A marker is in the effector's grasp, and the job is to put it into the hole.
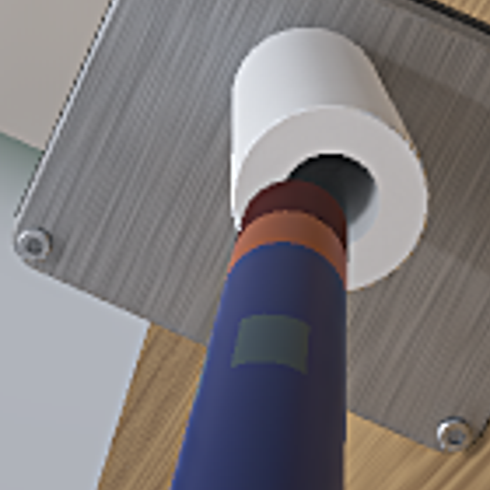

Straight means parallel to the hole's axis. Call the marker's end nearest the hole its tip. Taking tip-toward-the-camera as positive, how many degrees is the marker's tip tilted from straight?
-1.7 degrees
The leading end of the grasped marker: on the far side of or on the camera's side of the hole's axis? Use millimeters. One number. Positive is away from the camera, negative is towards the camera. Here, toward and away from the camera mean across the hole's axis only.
-3.9
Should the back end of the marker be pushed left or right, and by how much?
Right, 4.9°
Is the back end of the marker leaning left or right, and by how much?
Left, 4.9°
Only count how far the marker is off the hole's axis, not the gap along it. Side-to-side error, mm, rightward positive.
-5.3 mm
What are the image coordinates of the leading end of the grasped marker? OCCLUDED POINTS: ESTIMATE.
(294, 228)
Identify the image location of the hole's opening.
(330, 201)
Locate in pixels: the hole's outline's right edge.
(379, 193)
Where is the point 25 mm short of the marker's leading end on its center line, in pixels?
(284, 303)
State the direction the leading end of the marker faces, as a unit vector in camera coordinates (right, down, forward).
[0.18, -0.15, 0.97]
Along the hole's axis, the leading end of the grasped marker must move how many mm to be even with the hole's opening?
20.0 mm
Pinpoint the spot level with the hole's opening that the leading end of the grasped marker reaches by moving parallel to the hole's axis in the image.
(287, 181)
